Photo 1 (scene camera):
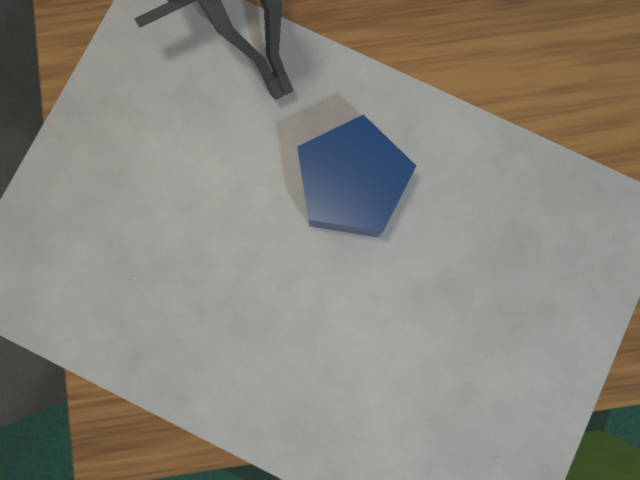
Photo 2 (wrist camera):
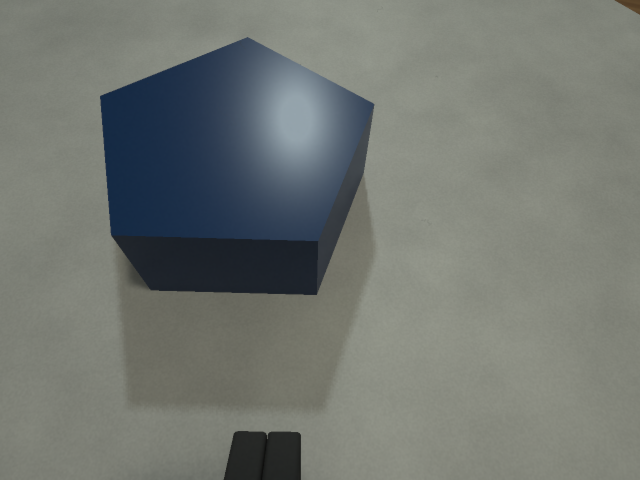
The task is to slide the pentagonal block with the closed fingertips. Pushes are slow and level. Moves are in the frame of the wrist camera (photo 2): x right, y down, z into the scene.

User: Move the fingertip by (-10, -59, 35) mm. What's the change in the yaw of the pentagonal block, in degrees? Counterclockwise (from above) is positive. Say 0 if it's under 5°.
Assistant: 0
